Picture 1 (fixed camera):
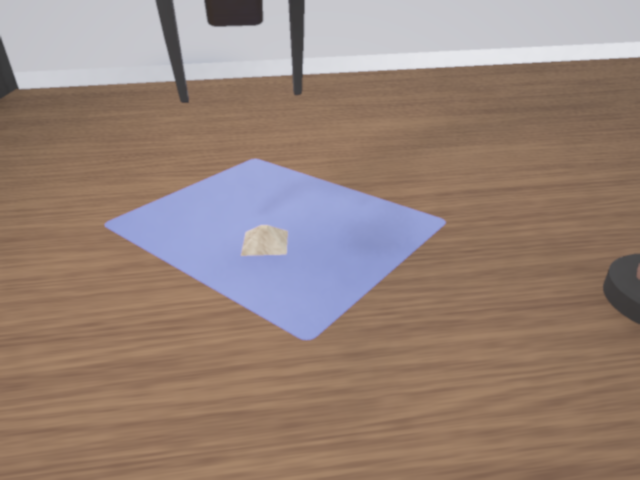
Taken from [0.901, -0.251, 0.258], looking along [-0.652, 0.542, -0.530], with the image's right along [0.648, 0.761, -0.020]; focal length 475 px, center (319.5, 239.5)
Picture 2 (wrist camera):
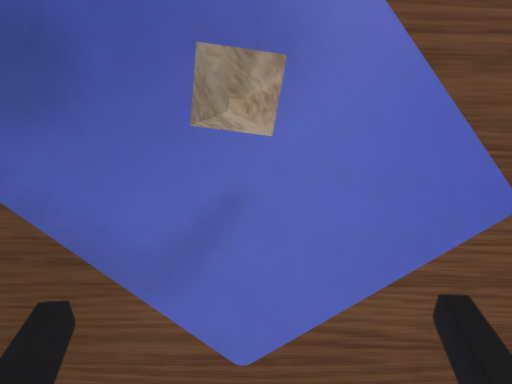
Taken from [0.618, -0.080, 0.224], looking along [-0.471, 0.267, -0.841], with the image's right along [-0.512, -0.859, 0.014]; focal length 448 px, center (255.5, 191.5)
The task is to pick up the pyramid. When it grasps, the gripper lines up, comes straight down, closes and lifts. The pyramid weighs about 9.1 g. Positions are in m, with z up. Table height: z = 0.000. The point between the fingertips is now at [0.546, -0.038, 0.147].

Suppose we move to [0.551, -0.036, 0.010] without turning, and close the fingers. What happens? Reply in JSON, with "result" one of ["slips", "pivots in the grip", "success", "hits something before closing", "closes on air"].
{"result": "slips"}

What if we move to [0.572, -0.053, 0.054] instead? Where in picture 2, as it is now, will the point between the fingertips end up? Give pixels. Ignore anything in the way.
[250, 68]

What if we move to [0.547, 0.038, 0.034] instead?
[120, 191]

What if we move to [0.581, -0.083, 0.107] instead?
[332, 43]

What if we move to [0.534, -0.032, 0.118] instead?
[254, 268]

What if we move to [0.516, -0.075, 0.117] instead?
[404, 249]

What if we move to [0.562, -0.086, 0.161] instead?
[445, 211]
